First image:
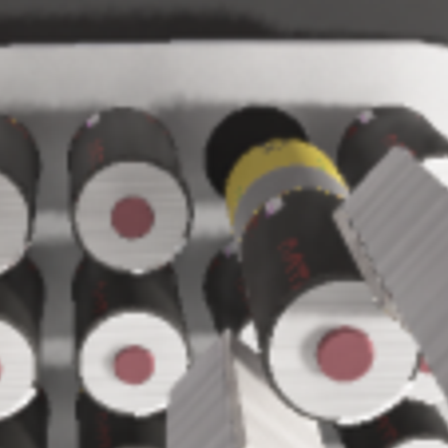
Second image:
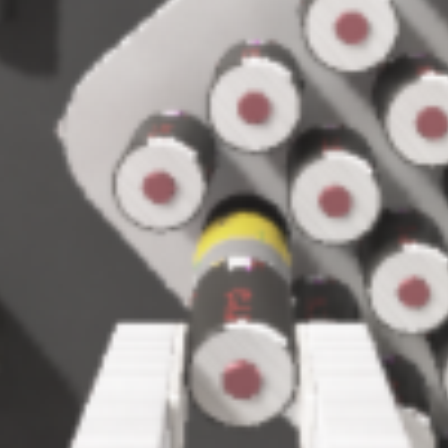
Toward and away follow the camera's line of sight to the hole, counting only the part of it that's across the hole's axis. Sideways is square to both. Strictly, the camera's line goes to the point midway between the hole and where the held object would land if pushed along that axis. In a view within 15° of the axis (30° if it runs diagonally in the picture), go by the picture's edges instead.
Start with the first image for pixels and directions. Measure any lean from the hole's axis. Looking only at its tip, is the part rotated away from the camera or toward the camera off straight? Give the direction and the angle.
Away from the camera, 2°
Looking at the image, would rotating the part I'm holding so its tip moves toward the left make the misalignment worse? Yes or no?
No
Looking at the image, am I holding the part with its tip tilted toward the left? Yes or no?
No
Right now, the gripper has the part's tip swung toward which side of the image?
Right
